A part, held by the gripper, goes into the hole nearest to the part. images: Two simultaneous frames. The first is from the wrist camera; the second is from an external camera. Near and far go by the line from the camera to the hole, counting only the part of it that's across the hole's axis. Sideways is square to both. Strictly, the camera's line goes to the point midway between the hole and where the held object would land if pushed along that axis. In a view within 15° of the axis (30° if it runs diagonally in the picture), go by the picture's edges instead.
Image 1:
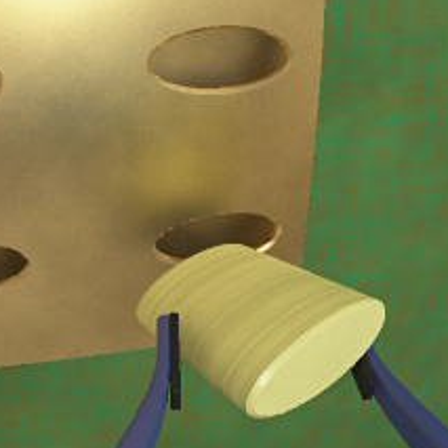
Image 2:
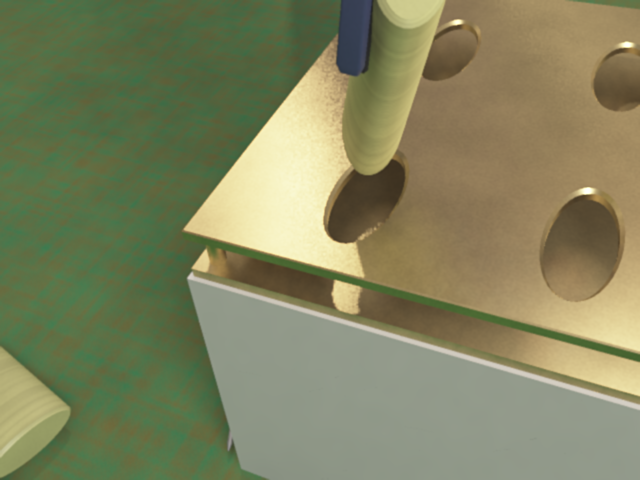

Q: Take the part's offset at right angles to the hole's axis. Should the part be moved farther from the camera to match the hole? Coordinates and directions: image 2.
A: No

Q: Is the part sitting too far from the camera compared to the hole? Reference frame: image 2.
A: Yes

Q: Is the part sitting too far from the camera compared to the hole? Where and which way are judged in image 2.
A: Yes

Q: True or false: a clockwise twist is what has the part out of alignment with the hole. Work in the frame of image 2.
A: False

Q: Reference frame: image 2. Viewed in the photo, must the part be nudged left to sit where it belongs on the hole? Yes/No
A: Yes

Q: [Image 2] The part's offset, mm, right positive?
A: 2 mm

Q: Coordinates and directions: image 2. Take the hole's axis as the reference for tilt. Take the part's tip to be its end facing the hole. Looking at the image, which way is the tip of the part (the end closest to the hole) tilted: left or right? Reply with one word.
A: left

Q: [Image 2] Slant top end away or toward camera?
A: away

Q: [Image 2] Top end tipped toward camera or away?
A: toward

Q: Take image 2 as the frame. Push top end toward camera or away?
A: away

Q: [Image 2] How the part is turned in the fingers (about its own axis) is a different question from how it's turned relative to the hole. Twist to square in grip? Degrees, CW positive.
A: +22°

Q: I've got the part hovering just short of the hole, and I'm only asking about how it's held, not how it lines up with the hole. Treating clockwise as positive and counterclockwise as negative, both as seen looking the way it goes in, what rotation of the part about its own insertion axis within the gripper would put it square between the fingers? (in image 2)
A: 22°
